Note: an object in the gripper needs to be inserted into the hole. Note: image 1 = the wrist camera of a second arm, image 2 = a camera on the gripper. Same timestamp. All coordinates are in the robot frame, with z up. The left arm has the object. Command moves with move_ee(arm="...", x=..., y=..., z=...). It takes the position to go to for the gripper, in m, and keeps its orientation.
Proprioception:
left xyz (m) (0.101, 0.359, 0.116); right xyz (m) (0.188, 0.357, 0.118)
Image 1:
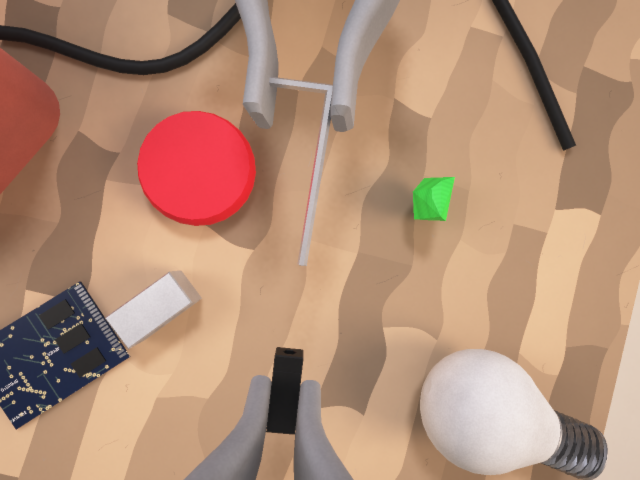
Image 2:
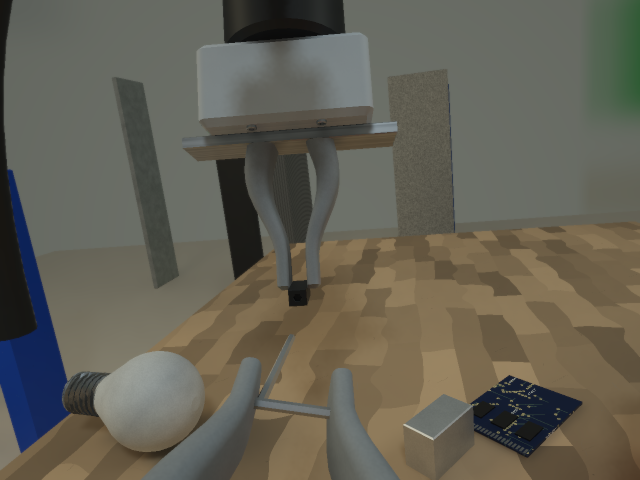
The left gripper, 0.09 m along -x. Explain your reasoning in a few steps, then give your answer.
Now at (0.101, 0.359, 0.116)
Move by (-0.090, 0.000, 0.000)
x: 0.101 - 0.090 = 0.011
y: 0.359 + 0.000 = 0.359
z: 0.116 + 0.000 = 0.116
=> move_ee(arm="left", x=0.011, y=0.359, z=0.116)
